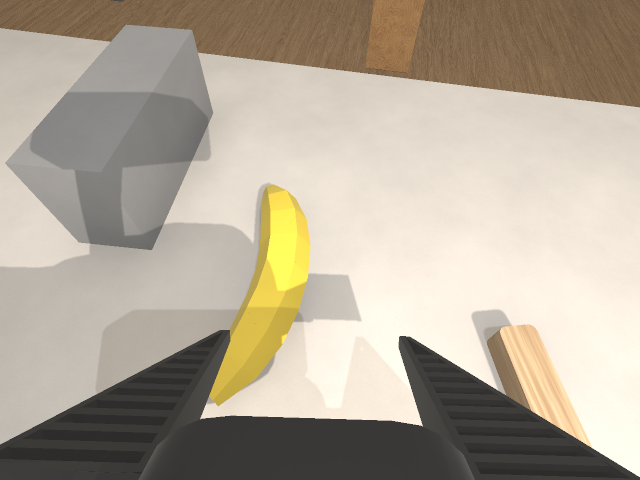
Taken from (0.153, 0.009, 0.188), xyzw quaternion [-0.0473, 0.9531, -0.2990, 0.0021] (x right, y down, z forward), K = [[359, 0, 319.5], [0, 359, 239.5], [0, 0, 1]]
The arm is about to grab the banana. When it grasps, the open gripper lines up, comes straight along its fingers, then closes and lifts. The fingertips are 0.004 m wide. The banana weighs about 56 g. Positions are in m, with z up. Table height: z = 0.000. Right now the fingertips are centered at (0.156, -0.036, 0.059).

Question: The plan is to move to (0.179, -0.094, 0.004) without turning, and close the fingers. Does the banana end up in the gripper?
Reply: Yes

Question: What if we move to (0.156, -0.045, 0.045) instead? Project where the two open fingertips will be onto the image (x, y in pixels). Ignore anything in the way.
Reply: (241, 328) and (390, 333)

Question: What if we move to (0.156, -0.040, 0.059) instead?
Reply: (232, 327) and (398, 332)

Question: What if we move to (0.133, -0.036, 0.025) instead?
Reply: (295, 367) and (435, 372)

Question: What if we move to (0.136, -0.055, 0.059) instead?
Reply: (291, 295) and (448, 300)
